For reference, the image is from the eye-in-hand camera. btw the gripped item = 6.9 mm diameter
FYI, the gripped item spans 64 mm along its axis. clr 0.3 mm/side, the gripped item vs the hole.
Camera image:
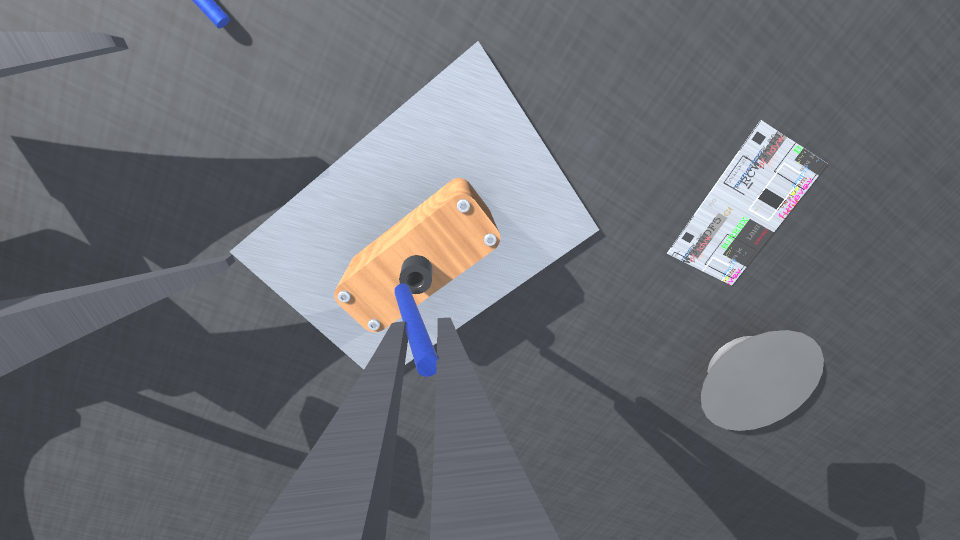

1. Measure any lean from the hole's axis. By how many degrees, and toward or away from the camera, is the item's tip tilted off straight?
8.4 degrees, away from the camera.
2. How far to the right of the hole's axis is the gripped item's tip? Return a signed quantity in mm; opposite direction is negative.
-5
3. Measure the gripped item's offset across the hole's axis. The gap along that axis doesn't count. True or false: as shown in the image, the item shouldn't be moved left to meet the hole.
True
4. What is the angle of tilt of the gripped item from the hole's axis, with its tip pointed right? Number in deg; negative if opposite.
-10.7
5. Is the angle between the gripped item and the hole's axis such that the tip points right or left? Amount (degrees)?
10.7 degrees left
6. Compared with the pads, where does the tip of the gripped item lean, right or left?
left
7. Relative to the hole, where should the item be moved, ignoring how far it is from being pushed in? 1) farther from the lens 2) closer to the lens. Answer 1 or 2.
2
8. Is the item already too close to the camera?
No
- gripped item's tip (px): (402, 290)
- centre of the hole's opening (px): (415, 279)
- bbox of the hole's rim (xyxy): [407, 272, 424, 287]
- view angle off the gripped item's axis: 21.3 degrees
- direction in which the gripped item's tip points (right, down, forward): [-0.30, -0.29, 0.91]
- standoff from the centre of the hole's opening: 4 mm
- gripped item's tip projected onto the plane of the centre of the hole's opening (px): (403, 286)
